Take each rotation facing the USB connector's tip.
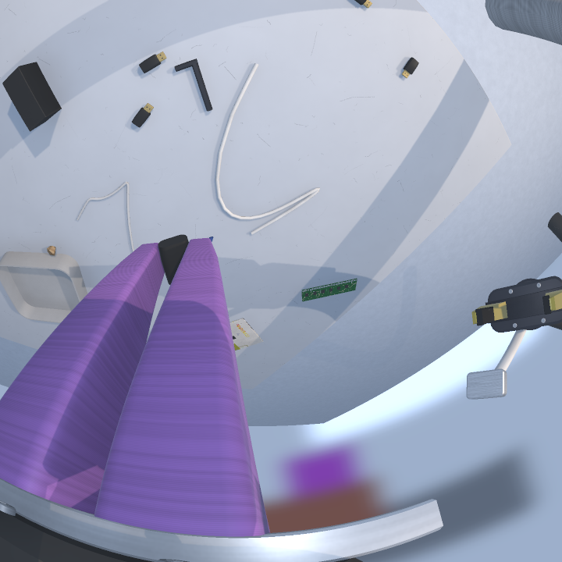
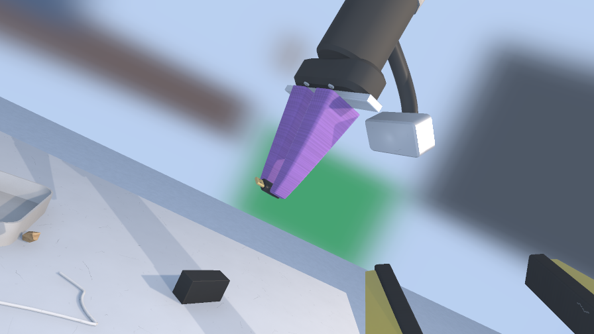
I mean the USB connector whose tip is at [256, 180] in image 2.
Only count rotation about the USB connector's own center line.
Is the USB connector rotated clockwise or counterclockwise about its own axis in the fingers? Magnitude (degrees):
26 deg clockwise

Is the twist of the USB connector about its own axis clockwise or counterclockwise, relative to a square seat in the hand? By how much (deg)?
26 deg clockwise
